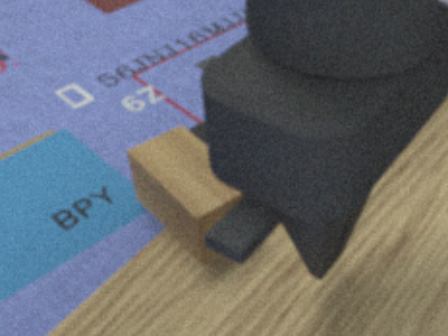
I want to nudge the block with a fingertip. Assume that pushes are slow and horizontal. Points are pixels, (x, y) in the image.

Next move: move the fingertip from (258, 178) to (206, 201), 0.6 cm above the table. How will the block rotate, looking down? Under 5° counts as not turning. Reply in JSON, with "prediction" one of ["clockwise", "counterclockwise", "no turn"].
{"prediction": "no turn"}

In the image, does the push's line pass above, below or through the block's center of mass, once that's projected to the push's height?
Through it

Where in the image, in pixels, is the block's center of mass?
(191, 193)
